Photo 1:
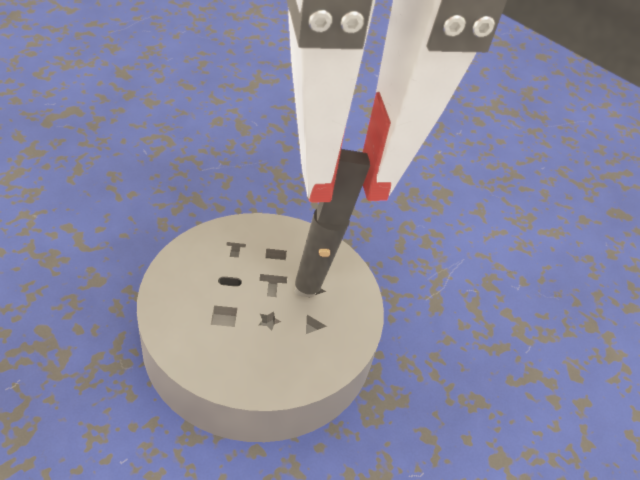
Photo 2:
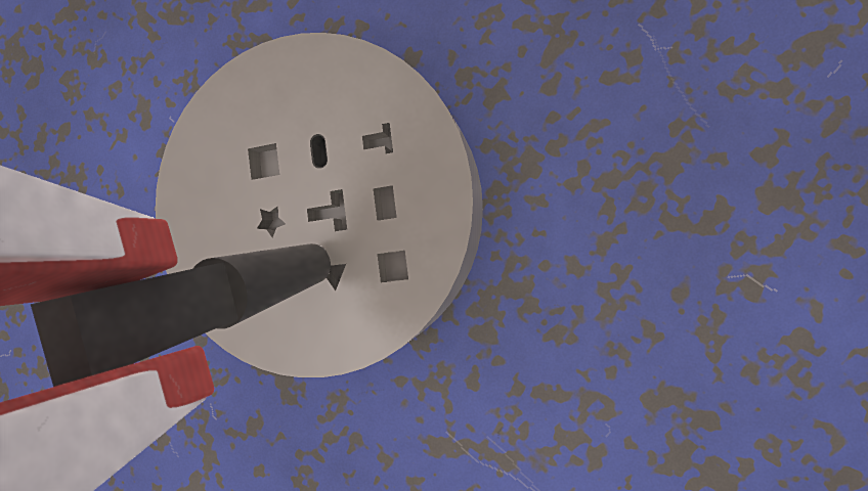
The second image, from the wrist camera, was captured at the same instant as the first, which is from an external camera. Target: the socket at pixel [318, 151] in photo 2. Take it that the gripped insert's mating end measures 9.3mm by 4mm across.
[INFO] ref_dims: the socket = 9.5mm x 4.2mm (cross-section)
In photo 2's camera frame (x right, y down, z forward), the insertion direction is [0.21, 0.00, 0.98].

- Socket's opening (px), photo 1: x=230, y=281
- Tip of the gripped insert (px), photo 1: x=304, y=293
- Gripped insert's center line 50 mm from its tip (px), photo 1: x=333, y=211
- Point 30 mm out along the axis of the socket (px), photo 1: x=231, y=233
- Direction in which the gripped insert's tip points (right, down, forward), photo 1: [-0.23, 0.66, 0.71]
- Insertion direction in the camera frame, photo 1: [-0.12, 0.68, 0.72]
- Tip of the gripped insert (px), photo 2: x=322, y=260
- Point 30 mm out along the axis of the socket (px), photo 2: x=259, y=124
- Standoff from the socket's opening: 0.6 mm
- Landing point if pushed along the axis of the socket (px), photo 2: x=323, y=260
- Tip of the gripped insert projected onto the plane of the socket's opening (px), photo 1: x=304, y=294

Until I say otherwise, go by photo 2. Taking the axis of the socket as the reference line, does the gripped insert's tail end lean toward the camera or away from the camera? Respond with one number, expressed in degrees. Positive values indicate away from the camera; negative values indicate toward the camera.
-2

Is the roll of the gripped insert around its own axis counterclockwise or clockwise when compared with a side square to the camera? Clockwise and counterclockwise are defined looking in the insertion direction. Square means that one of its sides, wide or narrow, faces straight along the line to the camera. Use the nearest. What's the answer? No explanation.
Clockwise

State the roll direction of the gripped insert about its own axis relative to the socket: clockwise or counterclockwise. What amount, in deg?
Counterclockwise, 4 degrees

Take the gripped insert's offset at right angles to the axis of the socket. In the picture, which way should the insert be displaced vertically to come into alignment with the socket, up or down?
Up

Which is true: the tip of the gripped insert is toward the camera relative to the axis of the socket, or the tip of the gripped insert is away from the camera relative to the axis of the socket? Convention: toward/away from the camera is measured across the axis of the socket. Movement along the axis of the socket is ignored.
Toward

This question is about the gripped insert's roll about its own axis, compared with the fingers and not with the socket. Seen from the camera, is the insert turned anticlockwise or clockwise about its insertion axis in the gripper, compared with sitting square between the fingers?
Clockwise

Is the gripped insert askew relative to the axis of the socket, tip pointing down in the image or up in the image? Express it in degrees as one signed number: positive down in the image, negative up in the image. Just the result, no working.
-6

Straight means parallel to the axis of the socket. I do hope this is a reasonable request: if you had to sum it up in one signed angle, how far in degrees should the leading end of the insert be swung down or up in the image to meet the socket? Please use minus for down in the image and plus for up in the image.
-6°

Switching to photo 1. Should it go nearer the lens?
No
